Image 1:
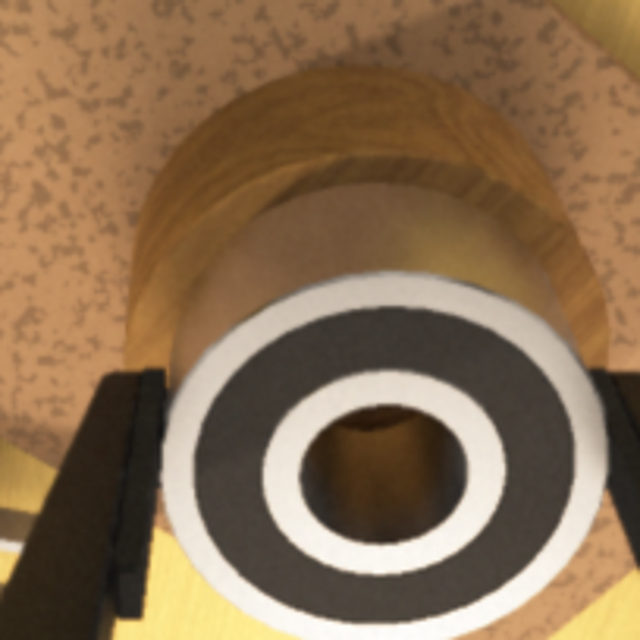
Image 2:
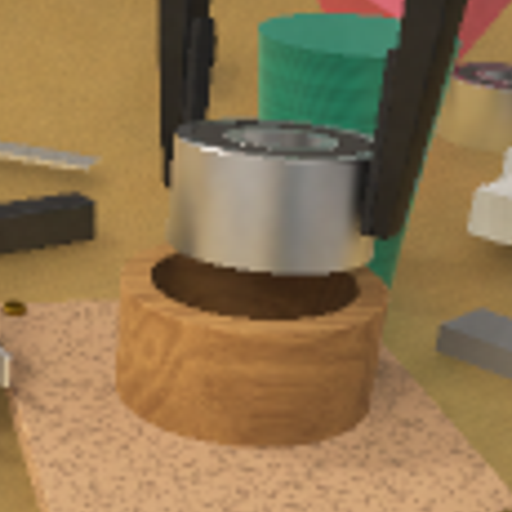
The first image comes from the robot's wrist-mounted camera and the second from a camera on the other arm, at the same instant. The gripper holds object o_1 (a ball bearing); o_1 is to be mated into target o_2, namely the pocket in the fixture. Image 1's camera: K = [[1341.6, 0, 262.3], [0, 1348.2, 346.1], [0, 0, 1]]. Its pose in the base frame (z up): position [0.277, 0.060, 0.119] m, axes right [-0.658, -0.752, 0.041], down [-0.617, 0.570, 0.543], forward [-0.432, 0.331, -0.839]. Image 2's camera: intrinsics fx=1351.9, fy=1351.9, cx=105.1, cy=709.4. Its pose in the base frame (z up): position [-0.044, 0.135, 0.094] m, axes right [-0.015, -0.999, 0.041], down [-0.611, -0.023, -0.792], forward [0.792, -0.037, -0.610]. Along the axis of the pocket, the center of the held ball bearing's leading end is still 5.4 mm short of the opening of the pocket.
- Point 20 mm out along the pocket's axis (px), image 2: [266, 170]
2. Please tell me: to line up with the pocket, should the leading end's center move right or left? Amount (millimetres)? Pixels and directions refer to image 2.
2 mm left
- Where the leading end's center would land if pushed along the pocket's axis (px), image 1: [363, 338]
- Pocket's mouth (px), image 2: [254, 280]
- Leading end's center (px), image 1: [368, 367]
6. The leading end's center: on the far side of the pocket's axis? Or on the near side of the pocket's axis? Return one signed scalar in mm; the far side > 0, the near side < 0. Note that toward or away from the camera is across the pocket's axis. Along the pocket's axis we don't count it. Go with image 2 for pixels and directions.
4
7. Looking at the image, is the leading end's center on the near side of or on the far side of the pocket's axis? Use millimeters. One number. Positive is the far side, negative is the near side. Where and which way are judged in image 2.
4
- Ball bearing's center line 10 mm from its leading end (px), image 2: [275, 189]
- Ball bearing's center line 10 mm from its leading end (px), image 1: [376, 422]
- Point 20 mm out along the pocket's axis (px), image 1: [390, 499]
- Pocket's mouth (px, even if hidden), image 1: [367, 376]
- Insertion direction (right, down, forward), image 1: [-0.04, -0.54, 0.84]
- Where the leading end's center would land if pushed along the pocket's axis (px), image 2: [265, 273]
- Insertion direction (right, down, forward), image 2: [-0.04, 0.79, 0.61]
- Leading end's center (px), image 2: [269, 245]
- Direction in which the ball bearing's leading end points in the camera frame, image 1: [0.00, -0.48, 0.88]
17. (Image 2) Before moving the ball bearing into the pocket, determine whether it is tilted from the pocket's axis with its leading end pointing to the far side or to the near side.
Near side
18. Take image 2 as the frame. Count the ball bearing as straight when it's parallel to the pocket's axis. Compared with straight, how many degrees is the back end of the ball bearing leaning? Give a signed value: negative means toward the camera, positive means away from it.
+4.7°
